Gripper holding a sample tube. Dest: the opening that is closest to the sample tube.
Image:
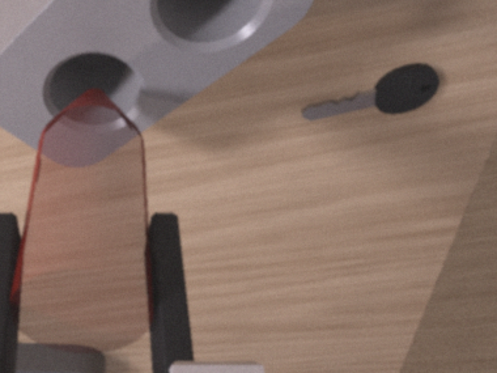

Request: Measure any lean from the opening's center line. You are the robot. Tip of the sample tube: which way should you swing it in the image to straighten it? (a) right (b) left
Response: b
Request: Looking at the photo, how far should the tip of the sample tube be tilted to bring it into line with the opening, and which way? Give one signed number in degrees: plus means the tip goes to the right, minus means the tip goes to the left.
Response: -2°
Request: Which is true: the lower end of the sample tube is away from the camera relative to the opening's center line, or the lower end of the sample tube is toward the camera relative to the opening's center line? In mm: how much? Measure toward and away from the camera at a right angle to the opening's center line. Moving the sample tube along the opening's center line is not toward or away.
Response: toward, 5 mm
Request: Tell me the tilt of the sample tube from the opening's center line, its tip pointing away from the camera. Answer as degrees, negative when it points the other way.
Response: 7
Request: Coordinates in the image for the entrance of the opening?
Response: (94, 95)
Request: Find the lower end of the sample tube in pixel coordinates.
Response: (94, 98)
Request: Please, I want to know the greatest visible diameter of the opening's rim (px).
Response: 91 px
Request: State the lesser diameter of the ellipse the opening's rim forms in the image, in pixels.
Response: 71 px
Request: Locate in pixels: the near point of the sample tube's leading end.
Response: (94, 88)
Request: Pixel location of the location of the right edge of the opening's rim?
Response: (139, 95)
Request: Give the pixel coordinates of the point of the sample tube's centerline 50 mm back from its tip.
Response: (87, 217)
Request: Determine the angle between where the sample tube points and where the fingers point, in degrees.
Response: 13°
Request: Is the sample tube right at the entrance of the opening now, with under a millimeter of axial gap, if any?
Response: no
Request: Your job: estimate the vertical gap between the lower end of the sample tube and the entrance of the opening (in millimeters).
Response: 8 mm
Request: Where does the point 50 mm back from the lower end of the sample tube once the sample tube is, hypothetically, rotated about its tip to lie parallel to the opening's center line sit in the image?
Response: (92, 236)
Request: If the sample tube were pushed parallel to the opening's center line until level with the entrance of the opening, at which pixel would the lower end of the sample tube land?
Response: (94, 82)
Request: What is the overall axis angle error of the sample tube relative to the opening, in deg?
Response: 8°
